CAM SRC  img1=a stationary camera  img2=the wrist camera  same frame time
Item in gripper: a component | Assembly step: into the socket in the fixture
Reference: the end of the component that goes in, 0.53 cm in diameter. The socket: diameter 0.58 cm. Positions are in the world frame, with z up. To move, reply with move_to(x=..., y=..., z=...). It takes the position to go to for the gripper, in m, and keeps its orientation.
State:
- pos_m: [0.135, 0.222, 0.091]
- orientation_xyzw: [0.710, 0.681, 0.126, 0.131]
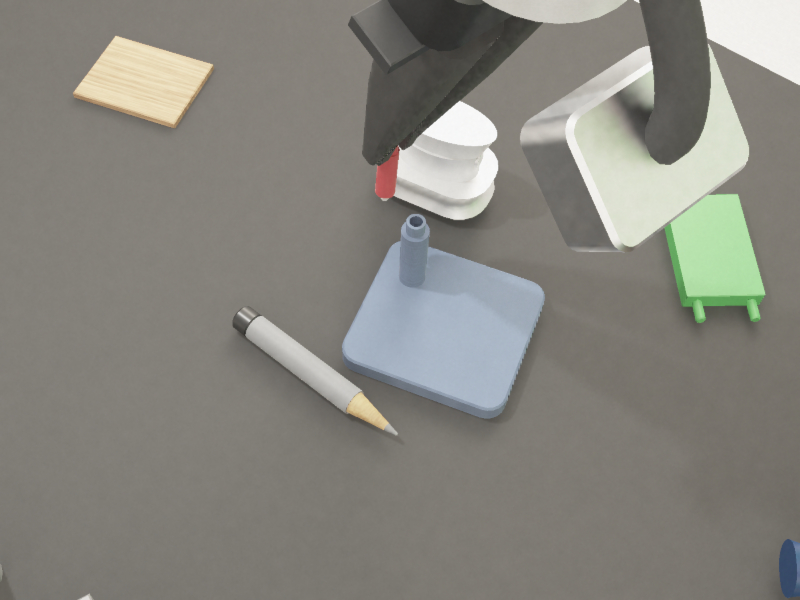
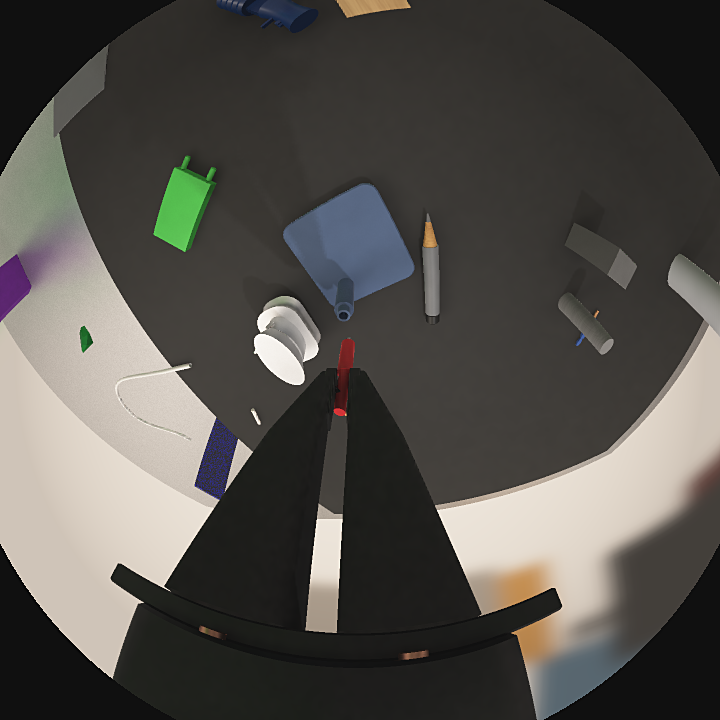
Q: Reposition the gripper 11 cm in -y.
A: move_to(x=0.135, y=0.112, z=0.091)
